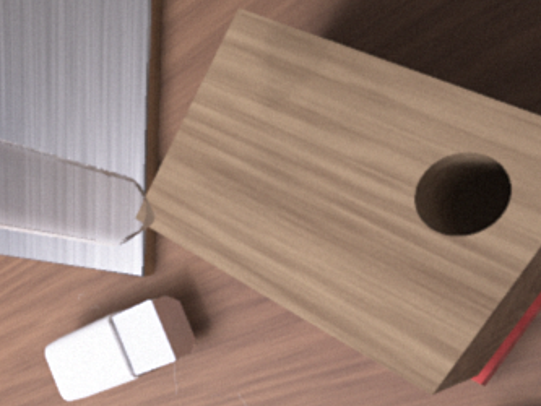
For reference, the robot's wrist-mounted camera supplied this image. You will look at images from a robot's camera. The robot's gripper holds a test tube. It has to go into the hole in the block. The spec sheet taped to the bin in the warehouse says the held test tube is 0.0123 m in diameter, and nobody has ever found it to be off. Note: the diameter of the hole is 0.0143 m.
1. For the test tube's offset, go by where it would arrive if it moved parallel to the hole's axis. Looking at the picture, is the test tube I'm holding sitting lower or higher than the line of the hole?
lower
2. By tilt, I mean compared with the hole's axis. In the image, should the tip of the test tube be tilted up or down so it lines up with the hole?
up
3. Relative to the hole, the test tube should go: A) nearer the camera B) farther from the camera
A
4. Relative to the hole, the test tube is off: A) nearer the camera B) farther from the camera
B
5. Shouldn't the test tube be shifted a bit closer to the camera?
Yes
